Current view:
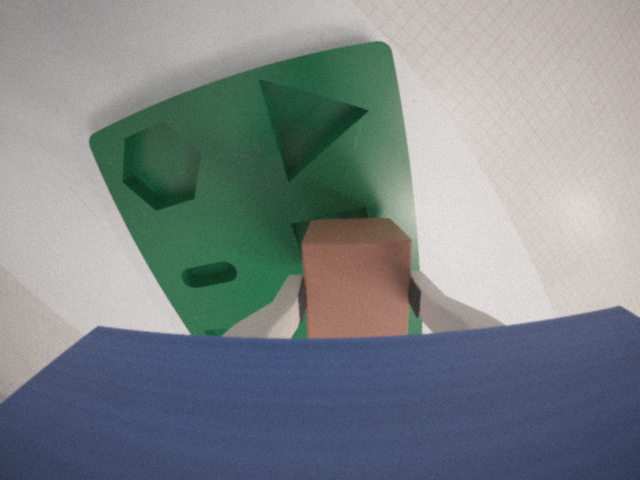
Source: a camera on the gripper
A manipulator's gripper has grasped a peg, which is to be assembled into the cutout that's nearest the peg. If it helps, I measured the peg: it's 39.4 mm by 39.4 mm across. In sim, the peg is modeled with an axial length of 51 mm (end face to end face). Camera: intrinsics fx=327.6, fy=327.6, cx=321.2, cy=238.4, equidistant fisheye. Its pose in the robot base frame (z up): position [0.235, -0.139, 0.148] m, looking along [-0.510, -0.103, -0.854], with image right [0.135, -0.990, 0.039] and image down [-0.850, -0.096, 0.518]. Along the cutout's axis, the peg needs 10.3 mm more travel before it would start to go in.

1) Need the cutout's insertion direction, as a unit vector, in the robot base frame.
[0.00, 0.00, -1.00]

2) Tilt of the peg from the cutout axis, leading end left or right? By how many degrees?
Right, 1 deg

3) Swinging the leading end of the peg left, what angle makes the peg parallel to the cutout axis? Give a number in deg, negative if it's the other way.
1

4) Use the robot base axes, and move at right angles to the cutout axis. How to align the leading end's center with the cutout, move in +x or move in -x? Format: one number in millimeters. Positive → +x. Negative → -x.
-3

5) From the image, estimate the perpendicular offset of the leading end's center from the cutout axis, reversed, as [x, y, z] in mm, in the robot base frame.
[-2.5, 6.6, 0.0]

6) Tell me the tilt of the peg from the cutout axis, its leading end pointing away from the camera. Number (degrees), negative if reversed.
19

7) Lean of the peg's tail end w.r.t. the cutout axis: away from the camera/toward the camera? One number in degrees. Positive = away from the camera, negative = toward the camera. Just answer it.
-19

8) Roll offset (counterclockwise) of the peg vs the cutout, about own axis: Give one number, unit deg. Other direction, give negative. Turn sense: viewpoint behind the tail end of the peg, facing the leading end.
-11

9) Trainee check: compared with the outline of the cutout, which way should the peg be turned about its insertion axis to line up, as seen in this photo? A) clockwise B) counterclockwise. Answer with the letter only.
B

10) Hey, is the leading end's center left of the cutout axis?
No

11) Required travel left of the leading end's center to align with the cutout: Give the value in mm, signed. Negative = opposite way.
7

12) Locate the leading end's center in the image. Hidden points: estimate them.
(351, 256)

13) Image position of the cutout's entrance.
(336, 248)

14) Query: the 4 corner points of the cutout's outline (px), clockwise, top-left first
(290, 225), (366, 208), (377, 269), (309, 283)

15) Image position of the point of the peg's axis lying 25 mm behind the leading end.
(354, 271)

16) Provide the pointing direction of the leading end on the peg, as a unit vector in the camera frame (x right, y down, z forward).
[0.04, -0.22, 0.97]

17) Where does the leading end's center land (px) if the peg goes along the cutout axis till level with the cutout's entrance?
(349, 245)
